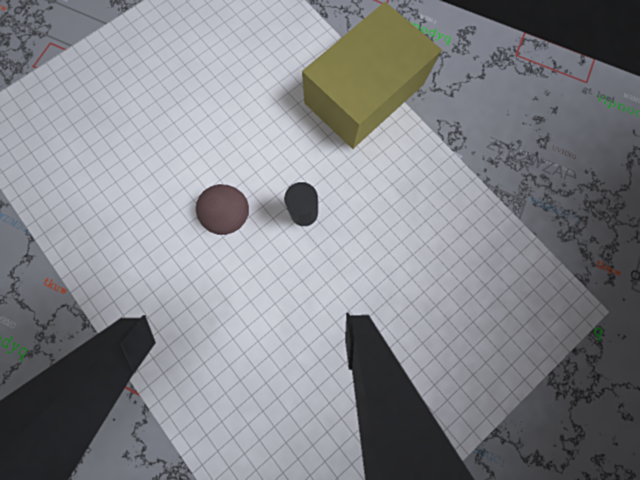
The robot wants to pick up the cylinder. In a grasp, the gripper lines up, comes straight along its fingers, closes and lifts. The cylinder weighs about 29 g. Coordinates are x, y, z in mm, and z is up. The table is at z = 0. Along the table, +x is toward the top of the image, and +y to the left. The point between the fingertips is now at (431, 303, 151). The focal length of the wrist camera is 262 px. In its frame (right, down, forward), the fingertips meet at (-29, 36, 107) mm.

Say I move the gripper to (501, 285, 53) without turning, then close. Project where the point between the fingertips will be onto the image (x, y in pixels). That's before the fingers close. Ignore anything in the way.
(305, 218)

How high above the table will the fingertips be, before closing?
53 mm

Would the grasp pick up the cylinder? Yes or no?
No

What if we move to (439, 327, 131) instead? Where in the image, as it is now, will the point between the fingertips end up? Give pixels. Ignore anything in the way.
(210, 303)

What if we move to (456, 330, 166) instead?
(165, 264)

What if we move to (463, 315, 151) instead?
(224, 249)

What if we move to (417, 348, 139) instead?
(152, 354)

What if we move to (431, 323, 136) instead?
(212, 322)

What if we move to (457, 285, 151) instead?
(294, 262)

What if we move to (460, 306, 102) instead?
(267, 264)

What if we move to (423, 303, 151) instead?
(247, 348)
